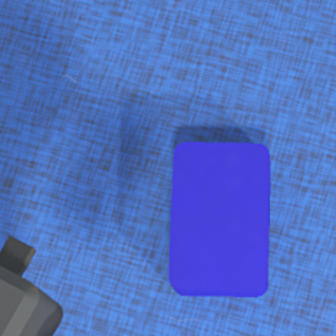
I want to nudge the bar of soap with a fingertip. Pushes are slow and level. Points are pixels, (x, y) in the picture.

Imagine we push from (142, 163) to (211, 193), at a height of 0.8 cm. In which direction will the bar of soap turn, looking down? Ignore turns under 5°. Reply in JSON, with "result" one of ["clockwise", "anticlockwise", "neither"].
{"result": "clockwise"}
